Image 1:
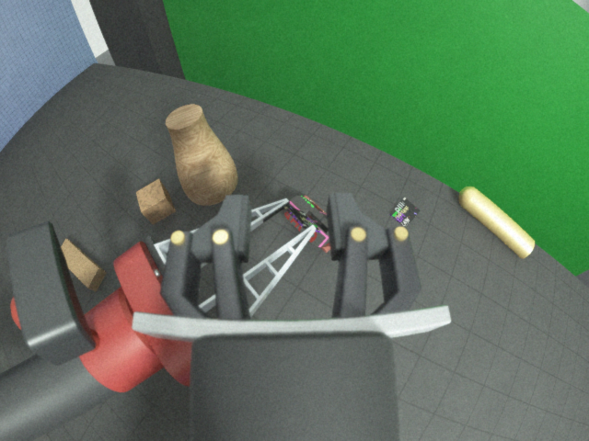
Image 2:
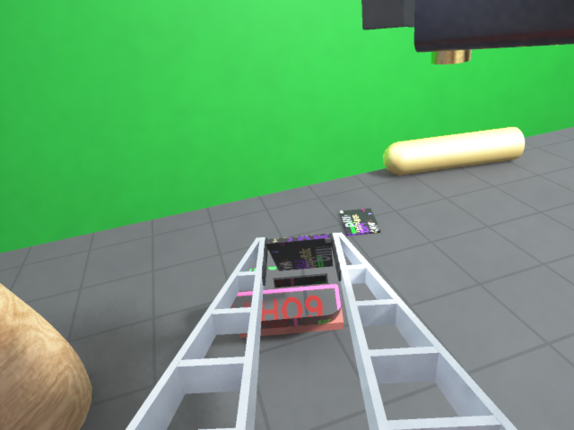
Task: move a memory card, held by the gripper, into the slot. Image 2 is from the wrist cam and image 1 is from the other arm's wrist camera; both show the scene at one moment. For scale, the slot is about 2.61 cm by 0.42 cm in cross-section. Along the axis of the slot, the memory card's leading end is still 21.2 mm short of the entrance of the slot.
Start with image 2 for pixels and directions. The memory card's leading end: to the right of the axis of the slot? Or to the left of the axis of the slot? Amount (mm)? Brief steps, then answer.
Leading end at (305, 266), slot at (300, 281)
Gap along the axis ≈ 21.2 mm
Pushed straight in, it lands at (306, 280)
Its miss has a component of 6.1 px to the right
Scale that way ≈ 2.04 px/mm
Offset = 6.1 / 2.04 = 3.0 mm
=> 3.0 mm right
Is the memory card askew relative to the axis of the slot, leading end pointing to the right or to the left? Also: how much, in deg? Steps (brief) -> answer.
Leading end at (305, 266)
30 mm back along its center line: (298, 240)
If it were straight, that would be at (304, 240)
The difference has a component of 6.6 px to the left
At about 2.69 px/mm, that's 6.6 / 2.69 = 2.5 mm
Its tail end leans asin(2.5 / 30) = 5° that way, so its leading end points to the right
=> 5° right
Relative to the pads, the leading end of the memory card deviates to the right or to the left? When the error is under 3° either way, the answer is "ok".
right
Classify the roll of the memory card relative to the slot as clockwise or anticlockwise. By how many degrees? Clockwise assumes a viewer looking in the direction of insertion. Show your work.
Across its leading end, its midline runs from (278, 269) to (332, 264)
Matched to the slot, that would run from (278, 269) to (332, 263)
So it's rolled about 2° clockwise
=> 2° clockwise
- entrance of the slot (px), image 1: (316, 221)
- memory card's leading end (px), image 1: (311, 221)
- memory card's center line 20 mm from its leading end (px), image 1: (300, 218)
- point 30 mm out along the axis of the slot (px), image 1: (304, 218)
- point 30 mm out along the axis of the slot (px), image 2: (298, 260)
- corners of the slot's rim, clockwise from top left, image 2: (273, 279), (325, 274), (327, 282), (273, 287)
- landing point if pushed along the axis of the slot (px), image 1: (319, 223)
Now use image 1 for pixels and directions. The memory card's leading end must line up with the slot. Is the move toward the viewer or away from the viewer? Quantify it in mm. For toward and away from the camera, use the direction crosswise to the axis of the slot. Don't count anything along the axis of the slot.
2.6 mm away
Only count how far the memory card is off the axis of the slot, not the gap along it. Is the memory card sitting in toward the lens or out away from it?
in
